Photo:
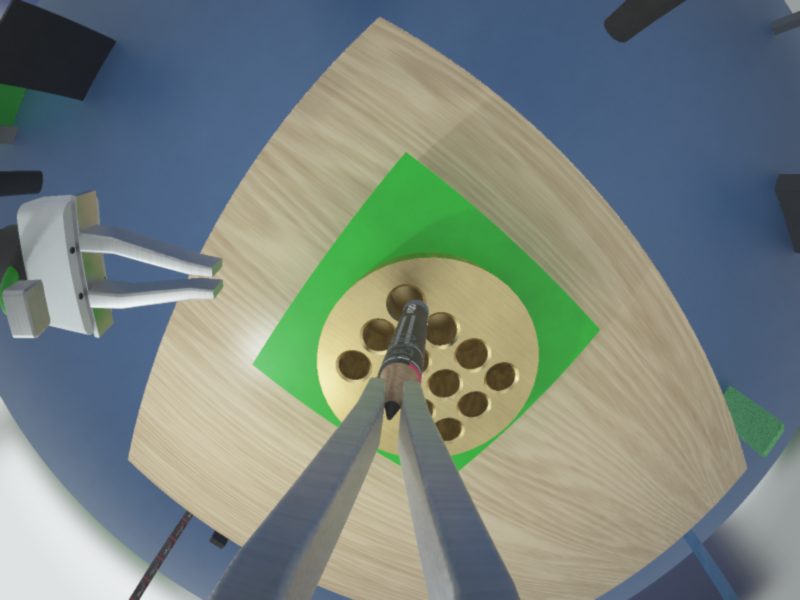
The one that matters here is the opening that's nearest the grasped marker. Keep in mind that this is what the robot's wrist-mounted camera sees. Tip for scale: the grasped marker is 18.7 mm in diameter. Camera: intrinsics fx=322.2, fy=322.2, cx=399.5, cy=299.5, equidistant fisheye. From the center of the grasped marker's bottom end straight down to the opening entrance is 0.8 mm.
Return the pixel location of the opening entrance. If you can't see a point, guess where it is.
[406, 304]
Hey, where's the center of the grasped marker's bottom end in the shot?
[416, 312]
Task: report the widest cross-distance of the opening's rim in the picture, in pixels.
35
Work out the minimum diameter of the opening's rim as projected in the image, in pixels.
34
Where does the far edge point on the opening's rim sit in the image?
[406, 320]
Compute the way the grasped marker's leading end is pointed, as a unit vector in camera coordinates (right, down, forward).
[0.12, -0.24, 0.96]
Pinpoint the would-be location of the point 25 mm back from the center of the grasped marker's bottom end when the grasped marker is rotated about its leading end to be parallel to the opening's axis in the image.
[416, 322]
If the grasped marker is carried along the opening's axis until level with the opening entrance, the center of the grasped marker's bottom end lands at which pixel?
[416, 311]
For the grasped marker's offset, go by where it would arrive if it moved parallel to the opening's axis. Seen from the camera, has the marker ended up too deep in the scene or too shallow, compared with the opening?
Too deep
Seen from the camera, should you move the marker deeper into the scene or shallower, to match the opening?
Shallower
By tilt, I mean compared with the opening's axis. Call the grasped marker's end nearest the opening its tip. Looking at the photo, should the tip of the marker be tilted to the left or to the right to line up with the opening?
To the left.
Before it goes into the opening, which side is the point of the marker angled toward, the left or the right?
It's angled toward the right.
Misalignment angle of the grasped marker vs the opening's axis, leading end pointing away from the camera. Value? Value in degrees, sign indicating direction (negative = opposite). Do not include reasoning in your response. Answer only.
0
